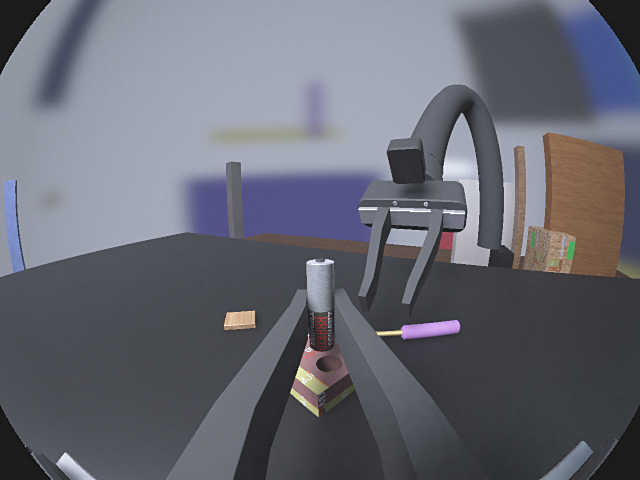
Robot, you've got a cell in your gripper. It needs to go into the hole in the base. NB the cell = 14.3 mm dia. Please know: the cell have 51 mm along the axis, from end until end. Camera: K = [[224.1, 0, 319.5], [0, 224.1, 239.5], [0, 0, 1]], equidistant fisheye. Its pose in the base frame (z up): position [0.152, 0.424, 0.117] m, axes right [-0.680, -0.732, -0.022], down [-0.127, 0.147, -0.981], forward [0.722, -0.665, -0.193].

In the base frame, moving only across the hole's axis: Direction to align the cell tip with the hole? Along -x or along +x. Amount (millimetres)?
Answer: 5 mm -x
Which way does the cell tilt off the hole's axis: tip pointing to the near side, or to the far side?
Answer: near side
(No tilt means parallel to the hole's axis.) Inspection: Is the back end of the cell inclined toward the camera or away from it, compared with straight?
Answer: The back end is inclined 5.6° away from the camera.
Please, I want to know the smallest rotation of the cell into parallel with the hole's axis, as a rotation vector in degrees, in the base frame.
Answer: [-4, -4, 0]
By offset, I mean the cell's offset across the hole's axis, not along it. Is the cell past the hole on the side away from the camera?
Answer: Yes
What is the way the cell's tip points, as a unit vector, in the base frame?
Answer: [-0.07, 0.07, -1.00]
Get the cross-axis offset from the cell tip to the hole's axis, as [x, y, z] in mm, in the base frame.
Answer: [-5.2, -0.7, 0.0]
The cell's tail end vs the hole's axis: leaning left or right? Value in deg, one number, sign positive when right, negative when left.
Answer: 0.0
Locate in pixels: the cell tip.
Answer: [321, 345]
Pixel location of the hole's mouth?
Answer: [329, 363]
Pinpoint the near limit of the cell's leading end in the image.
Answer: [321, 352]
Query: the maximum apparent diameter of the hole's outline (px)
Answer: 26
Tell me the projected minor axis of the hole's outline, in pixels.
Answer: 17
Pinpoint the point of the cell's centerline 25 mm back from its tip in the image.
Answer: [321, 306]
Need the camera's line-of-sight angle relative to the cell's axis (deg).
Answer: 57.5
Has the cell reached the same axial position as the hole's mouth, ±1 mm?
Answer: no
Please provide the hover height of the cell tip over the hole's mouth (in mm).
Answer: 12
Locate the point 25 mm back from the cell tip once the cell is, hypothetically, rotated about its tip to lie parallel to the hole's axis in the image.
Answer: [321, 308]
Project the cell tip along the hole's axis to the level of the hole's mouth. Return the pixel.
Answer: [322, 360]
